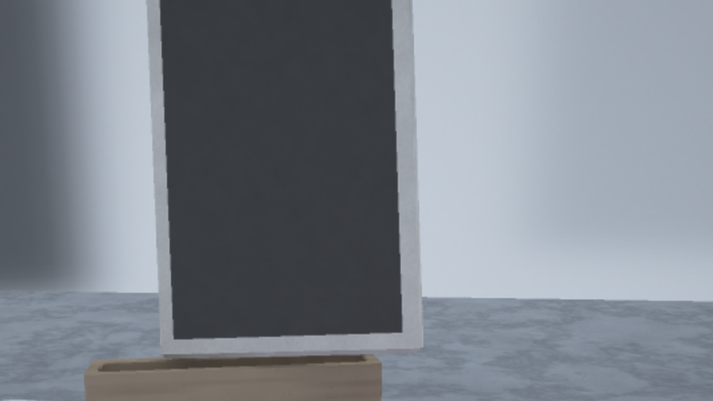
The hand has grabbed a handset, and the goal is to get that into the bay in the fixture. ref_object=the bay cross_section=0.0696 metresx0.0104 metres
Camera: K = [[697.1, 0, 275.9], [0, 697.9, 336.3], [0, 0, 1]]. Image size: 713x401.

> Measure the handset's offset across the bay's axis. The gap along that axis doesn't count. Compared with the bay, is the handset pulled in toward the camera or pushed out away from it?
Pulled in

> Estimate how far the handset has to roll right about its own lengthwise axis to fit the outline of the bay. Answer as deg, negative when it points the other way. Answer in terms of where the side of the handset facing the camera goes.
+21

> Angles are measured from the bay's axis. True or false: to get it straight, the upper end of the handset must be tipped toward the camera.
True

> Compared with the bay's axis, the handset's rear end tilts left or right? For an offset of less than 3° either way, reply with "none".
none

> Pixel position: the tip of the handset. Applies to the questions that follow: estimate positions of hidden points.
[287, 355]

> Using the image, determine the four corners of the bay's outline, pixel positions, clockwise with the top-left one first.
[103, 362], [360, 352], [368, 361], [97, 371]

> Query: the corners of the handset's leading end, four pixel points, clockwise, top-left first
[165, 358], [175, 357], [418, 351], [416, 353]

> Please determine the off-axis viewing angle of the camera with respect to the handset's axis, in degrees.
87

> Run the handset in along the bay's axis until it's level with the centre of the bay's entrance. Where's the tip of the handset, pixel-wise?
[288, 366]

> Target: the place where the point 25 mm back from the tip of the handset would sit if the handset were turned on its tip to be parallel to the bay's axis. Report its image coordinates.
[286, 257]
